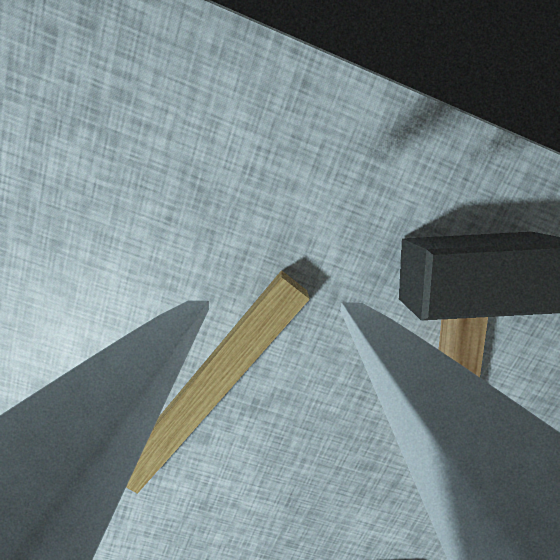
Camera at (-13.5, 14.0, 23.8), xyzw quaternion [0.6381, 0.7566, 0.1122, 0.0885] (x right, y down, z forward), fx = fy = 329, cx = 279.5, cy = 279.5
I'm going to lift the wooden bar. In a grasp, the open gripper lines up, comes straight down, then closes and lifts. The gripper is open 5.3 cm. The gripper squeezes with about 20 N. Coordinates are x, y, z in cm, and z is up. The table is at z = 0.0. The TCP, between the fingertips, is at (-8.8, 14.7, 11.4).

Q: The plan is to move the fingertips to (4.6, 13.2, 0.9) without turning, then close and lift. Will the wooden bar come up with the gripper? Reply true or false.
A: false

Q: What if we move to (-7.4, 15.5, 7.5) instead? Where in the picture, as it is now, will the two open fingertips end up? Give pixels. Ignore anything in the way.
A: (235, 304) and (335, 305)

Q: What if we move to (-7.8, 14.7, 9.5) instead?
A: (214, 309) and (328, 311)
